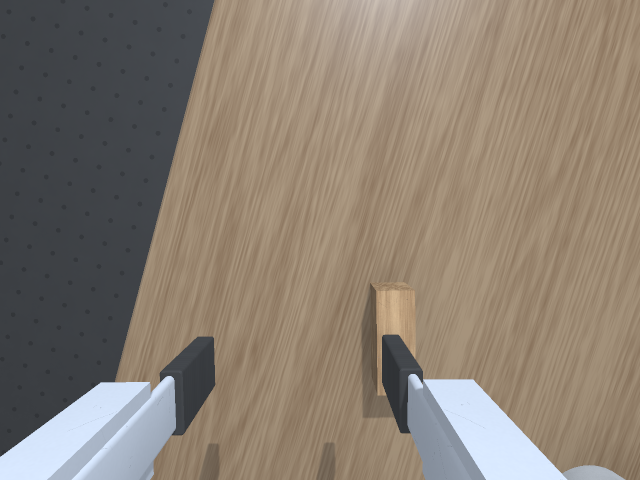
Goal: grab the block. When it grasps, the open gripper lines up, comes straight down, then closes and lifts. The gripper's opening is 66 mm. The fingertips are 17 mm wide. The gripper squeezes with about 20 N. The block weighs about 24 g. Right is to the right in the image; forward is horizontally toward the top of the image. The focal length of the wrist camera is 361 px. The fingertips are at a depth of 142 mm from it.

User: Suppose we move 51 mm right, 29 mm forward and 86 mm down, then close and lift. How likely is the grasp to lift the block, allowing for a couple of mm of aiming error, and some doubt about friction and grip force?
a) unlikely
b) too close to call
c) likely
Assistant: a

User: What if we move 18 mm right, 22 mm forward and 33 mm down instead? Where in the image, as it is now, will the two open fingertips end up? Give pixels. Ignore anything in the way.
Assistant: [271, 289] and [408, 287]

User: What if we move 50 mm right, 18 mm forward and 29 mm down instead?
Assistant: [338, 299] and [478, 298]

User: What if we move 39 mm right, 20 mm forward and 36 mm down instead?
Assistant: [314, 292] and [449, 290]

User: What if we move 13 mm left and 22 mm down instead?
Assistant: [200, 342] and [344, 340]
